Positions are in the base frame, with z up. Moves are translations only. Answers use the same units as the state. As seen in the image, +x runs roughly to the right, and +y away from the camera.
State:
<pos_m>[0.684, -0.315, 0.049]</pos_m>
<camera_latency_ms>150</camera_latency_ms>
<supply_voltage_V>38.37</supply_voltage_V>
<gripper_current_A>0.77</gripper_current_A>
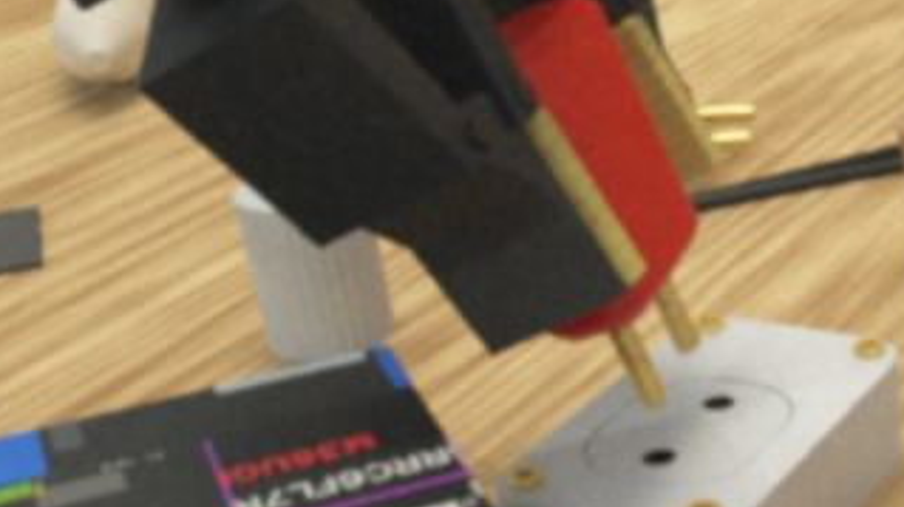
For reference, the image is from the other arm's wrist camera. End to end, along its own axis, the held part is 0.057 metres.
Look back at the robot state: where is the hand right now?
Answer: [0.684, -0.315, 0.049]
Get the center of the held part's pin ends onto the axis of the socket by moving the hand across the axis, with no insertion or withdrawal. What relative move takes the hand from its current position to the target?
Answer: [0.002, -0.001, 0.000]
